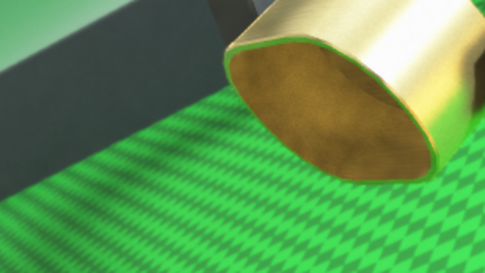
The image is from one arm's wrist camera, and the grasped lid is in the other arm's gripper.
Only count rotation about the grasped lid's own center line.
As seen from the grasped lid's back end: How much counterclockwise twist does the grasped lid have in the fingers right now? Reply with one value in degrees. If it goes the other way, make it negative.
-32

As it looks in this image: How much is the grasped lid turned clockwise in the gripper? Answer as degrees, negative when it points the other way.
-32

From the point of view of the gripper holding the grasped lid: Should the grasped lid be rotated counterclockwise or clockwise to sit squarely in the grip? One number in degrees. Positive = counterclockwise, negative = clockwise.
+32
